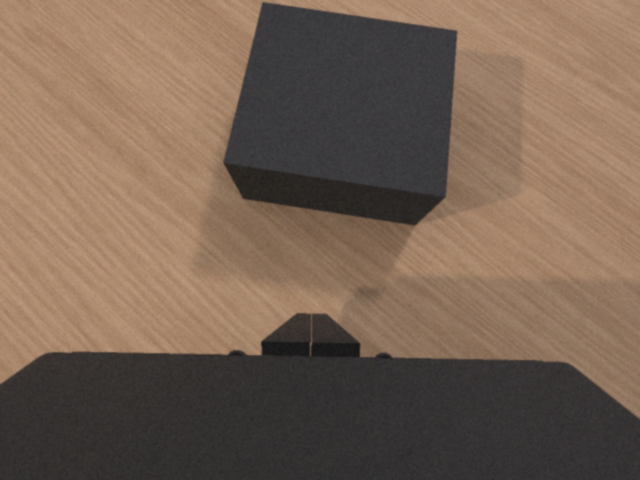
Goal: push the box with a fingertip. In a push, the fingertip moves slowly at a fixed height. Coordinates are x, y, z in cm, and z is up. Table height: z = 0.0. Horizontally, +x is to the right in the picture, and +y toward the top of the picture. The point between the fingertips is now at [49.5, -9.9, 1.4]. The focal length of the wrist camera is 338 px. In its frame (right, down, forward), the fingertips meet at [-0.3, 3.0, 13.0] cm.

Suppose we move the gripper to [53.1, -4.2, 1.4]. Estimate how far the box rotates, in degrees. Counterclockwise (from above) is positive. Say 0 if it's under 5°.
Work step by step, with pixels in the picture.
The push goes from [311, 317] to [396, 181].
In the picture, it goes mostly up.
The center of mass is at [343, 120]. Projected to the push's height, it's at [342, 125].
The push's line passes right of the center of mass.
Pushing up, right of the center of mass, turns it counterclockwise.
Answer: 14

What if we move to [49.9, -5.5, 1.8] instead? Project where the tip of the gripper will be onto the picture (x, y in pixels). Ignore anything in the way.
[321, 205]
